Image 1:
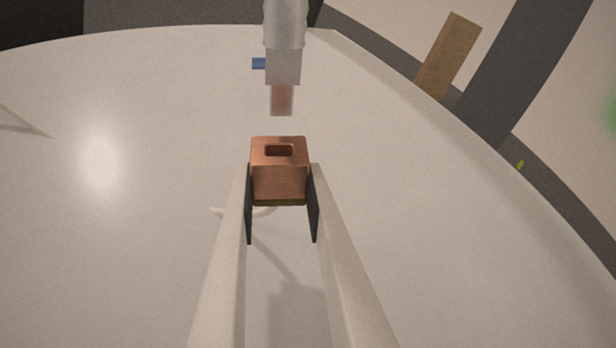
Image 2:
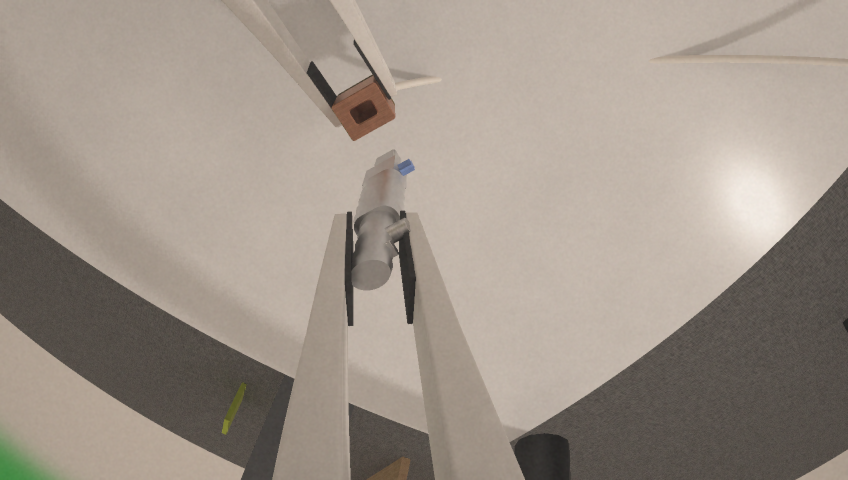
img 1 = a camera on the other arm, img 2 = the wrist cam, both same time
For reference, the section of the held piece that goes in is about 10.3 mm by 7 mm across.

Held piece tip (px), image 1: (280, 111)
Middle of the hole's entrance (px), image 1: (279, 149)
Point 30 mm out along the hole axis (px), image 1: (280, 80)
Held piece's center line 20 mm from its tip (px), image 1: (282, 73)
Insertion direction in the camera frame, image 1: [-0.07, 0.74, 0.67]
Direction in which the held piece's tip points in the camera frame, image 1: [-0.09, 0.67, 0.73]
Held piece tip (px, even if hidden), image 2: (388, 159)
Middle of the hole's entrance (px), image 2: (363, 112)
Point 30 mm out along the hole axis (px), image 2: (359, 133)
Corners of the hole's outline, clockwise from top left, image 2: (348, 111), (369, 99), (378, 113), (357, 125)
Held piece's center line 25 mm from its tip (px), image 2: (385, 178)
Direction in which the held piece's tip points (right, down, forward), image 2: [-0.02, -0.48, 0.88]
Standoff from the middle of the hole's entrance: 2 mm
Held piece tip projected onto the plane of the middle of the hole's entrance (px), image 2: (388, 157)
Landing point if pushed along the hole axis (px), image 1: (280, 116)
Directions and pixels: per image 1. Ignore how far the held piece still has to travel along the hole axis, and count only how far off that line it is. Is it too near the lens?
No
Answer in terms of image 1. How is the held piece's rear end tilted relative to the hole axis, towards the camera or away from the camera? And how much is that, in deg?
5 degrees towards
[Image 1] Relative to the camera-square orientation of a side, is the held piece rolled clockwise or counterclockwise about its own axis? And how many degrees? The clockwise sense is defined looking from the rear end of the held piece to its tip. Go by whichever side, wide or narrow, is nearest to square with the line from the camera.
3 degrees counterclockwise
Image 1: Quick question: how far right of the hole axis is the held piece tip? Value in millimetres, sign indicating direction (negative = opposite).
0
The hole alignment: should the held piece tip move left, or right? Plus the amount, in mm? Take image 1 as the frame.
0 mm
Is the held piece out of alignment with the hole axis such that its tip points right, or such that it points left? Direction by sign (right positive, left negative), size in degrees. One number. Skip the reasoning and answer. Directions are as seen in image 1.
-1
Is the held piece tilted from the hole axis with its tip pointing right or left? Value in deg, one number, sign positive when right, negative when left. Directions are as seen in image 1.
-1
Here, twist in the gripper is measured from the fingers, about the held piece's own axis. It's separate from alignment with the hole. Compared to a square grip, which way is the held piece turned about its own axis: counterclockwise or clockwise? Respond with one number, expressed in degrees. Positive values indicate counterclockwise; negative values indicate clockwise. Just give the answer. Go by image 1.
31
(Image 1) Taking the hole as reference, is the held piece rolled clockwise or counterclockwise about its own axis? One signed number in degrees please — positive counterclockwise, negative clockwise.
1
